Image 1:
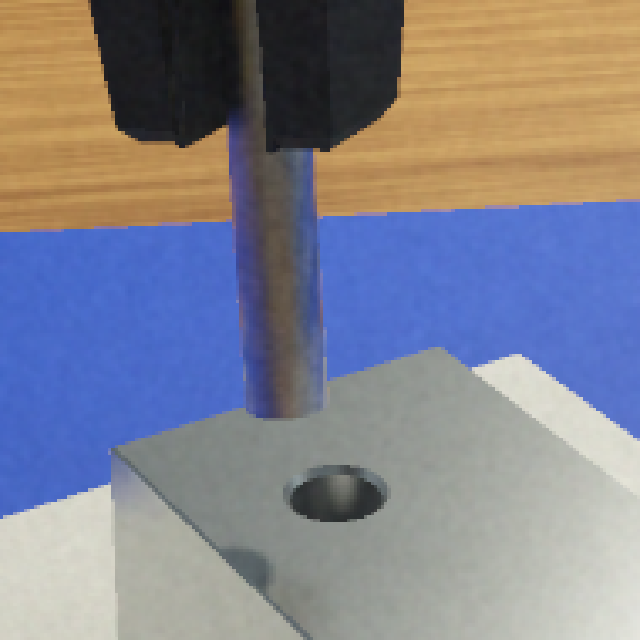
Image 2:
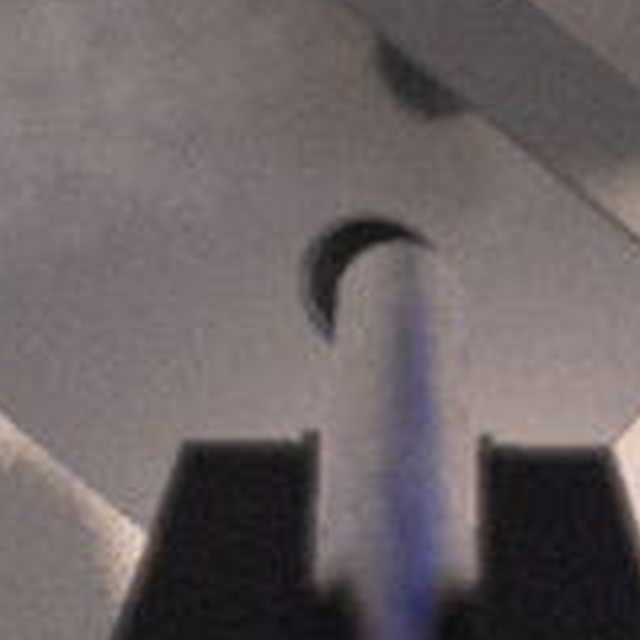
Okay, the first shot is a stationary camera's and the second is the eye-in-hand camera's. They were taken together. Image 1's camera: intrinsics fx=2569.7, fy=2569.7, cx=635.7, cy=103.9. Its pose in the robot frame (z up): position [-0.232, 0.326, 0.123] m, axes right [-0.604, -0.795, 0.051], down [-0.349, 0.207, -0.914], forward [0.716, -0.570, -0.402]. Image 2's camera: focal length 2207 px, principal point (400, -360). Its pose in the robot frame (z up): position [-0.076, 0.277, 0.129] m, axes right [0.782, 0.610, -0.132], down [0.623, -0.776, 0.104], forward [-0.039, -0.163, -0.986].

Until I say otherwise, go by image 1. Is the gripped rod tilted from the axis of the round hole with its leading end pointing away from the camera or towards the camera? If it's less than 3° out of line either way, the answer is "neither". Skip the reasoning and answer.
Towards
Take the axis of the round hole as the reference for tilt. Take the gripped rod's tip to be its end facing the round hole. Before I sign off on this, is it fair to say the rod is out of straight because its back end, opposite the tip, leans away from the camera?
Yes
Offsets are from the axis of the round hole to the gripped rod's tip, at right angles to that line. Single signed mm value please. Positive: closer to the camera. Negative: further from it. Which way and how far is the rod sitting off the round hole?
2.3
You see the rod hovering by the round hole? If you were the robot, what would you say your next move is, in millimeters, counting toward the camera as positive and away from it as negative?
-2.3 mm
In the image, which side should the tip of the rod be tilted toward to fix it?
Left
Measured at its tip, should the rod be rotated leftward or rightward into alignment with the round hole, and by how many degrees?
Leftward, 3°
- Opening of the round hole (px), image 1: (336, 492)
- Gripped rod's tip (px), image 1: (286, 405)
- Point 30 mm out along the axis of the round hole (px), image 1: (337, 203)
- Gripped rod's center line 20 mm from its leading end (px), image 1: (273, 191)
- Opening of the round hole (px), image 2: (371, 285)
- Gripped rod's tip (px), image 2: (400, 298)
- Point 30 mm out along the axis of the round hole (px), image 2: (287, 514)
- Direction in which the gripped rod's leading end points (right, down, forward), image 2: [0.01, -0.26, 0.97]
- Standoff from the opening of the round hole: 10.9 mm
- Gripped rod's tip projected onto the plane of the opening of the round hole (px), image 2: (422, 231)
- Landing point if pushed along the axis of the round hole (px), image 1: (287, 507)
